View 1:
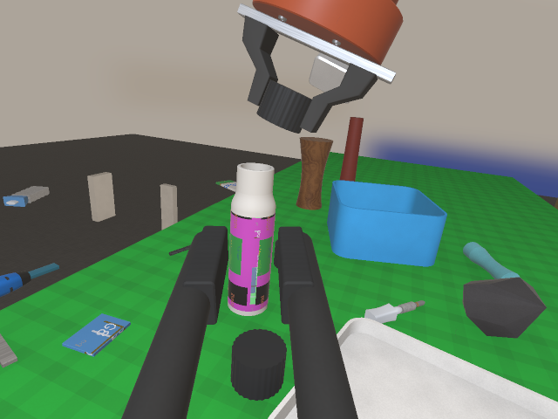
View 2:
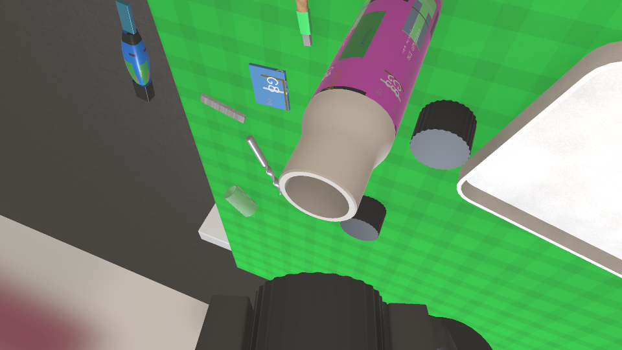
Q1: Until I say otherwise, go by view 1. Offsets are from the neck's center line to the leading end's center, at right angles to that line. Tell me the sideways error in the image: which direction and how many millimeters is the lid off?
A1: Right, 13.0 mm
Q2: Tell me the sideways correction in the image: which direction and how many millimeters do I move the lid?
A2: Left, 13.0 mm
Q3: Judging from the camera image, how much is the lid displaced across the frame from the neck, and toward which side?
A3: 13.0 mm toward the right
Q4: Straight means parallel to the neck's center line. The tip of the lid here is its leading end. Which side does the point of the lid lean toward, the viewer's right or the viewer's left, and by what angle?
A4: The viewer's left, 19°
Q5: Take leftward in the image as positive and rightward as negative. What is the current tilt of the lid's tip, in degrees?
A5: 19°
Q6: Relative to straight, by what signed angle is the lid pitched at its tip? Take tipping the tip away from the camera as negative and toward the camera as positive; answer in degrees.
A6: -3°
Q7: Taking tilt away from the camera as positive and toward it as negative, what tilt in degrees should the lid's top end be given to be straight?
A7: +3°
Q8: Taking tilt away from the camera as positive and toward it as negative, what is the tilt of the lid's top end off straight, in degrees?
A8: -3°
